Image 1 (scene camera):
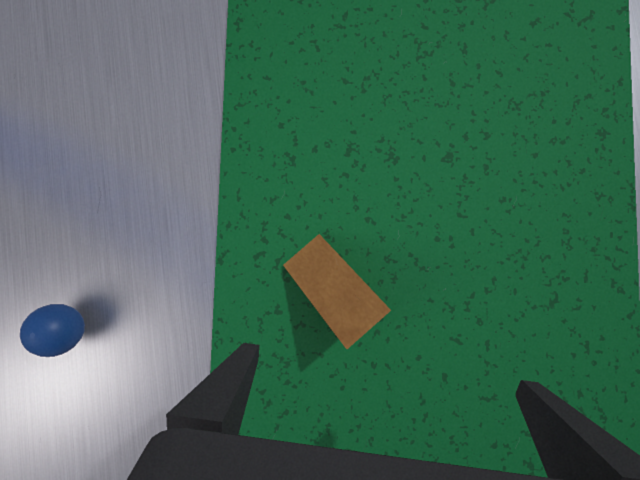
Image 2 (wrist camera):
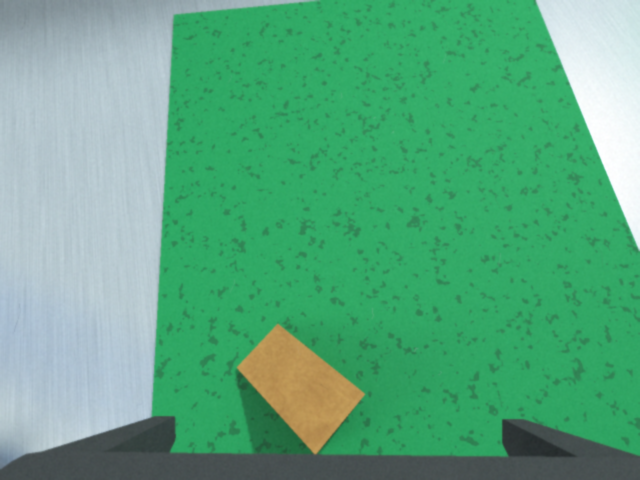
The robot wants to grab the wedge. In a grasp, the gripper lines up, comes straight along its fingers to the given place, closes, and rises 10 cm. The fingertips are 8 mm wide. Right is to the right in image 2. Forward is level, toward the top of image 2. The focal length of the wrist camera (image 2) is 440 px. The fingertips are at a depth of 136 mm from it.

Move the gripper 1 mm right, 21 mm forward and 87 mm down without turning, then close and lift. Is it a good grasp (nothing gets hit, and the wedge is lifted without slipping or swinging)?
No.

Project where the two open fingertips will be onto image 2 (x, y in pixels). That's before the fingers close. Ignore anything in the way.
(240, 383) and (438, 384)

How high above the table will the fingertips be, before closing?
33 mm

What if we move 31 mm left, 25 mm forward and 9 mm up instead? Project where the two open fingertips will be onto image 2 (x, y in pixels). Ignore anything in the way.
(81, 341) and (398, 341)

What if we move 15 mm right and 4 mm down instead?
(226, 427) and (545, 430)

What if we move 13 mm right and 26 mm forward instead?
(224, 342) and (529, 343)
